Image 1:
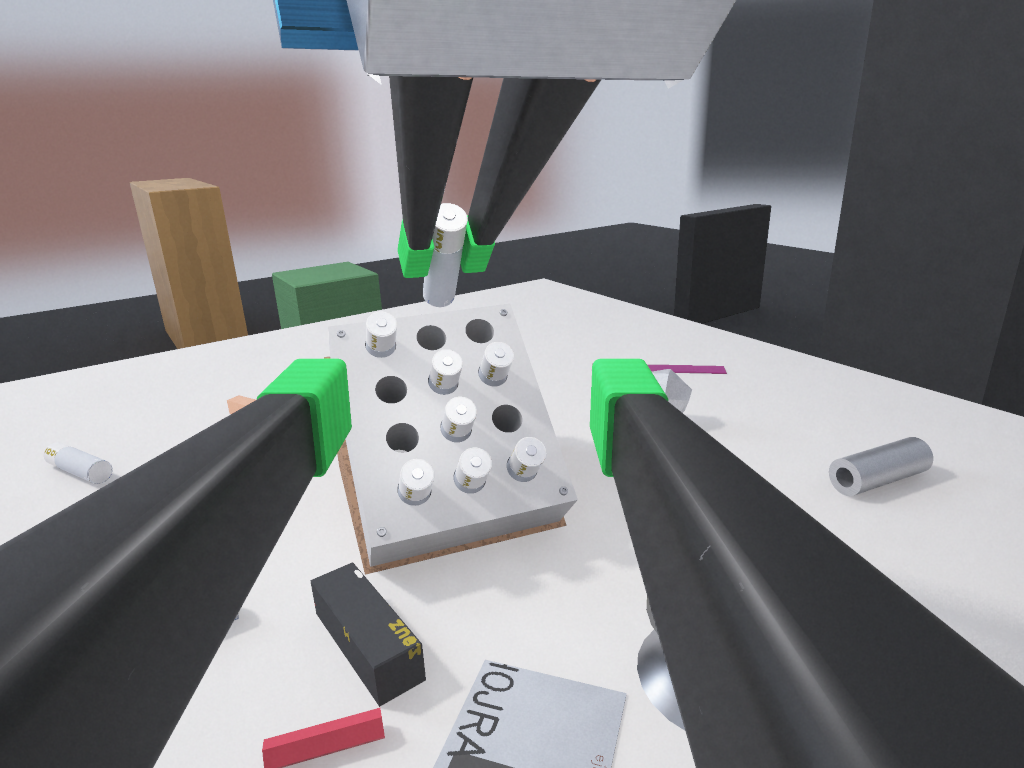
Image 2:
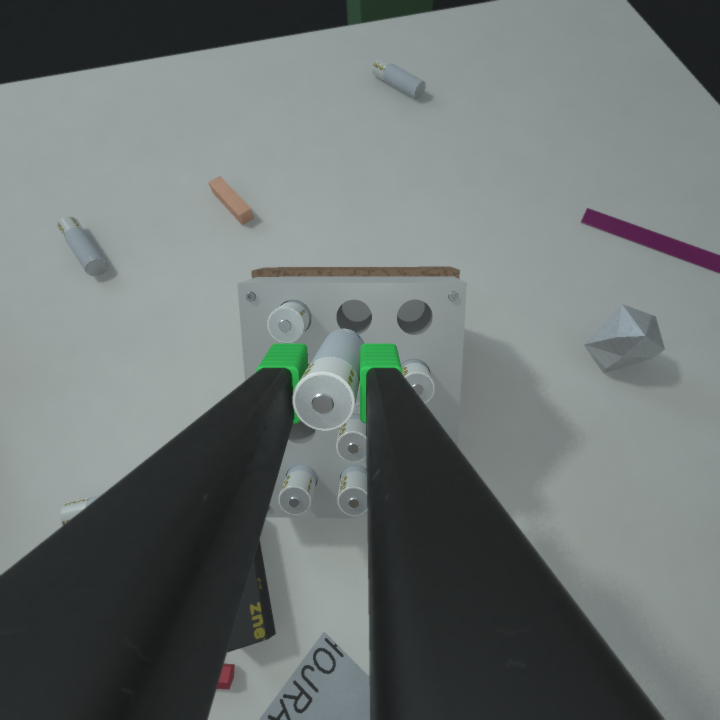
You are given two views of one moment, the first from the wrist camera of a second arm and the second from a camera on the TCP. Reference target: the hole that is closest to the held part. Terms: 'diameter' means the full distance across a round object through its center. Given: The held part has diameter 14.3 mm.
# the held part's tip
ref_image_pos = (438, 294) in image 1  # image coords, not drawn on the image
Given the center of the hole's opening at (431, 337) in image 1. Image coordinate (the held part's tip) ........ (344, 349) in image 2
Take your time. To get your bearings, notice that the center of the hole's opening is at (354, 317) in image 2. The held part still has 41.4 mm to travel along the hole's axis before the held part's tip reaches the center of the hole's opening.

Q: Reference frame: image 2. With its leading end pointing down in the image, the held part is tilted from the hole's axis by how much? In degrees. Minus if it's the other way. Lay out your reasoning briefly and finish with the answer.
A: Leading end at (344, 349)
50 mm back along its center line: (323, 402)
If it were straight, that would be at (328, 402)
The difference has a component of 0.0 px down in the image
At about 4.16 px/mm, that's 0.0 / 4.16 = 0.0 mm
Its rear end leans asin(0.0 / 50) = 0° that way
So: 0
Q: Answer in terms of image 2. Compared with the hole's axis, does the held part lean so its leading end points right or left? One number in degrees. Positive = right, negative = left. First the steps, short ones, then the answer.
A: Leading end at (344, 349)
50 mm back along its center line: (323, 402)
If it were straight, that would be at (328, 402)
The difference has a component of 5.2 px left
At about 4.42 px/mm, that's 5.2 / 4.42 = 1.2 mm
Its rear end leans asin(1.2 / 50) = 1° that way, so its leading end points right
So: 1
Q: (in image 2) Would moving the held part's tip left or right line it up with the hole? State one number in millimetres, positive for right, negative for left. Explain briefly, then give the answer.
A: Leading end at (344, 349), hole at (354, 317)
Gap along the axis ≈ 41.4 mm
Pushed straight in, it lands at (351, 326)
Its miss has a component of 3.1 px left
Scale that way ≈ 2.35 px/mm
Offset = 3.1 / 2.35 = 1.3 mm
So: 1.3
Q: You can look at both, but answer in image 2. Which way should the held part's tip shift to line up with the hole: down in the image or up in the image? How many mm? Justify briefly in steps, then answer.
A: Leading end at (344, 349), hole at (354, 317)
Gap along the axis ≈ 41.4 mm
Pushed straight in, it lands at (351, 326)
Its miss has a component of 8.6 px down in the image
Scale that way ≈ 2.33 px/mm
Offset = 8.6 / 2.33 = 3.7 mm
So: Up, 3.7 mm
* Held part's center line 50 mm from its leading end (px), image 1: (449, 216)
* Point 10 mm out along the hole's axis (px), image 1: (433, 326)
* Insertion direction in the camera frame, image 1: [-0.20, 0.48, 0.85]
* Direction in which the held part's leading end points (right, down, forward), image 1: [-0.17, 0.48, 0.86]
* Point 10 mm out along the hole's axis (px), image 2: (352, 321)
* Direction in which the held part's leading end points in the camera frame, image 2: [0.05, -0.26, 0.96]
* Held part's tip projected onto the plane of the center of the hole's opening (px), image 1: (430, 344)
